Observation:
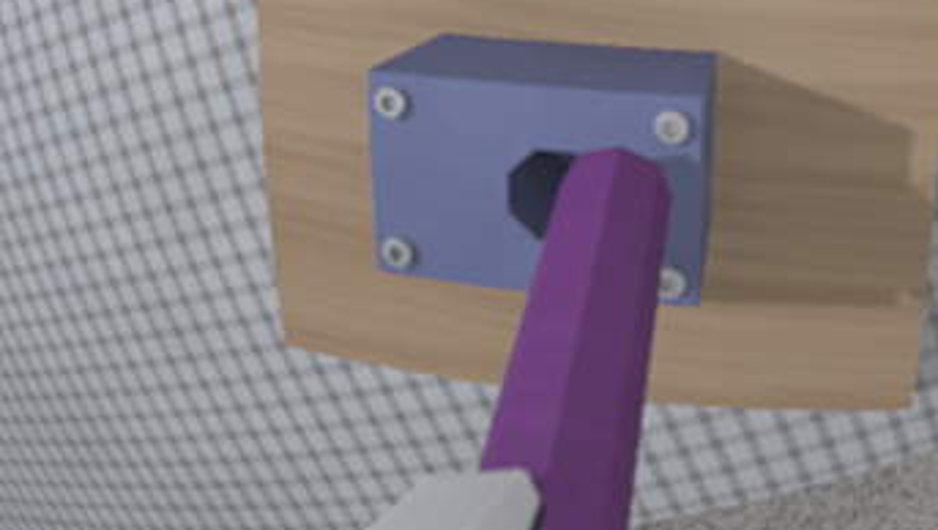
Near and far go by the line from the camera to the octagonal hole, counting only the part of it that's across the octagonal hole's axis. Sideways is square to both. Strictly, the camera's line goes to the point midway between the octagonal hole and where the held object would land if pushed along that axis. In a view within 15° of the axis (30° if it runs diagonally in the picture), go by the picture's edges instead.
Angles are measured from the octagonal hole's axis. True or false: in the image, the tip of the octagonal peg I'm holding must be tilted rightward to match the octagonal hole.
True
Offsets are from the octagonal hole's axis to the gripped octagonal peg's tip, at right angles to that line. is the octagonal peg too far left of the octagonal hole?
no
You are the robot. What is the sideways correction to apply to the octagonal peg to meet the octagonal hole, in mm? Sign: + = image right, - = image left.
-8.7 mm
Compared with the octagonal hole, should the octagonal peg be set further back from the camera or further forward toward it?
Further back
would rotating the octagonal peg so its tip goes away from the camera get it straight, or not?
yes
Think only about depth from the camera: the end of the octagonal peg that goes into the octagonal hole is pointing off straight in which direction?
Toward the camera
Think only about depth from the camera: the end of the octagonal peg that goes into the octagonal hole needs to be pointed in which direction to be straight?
Away from the camera
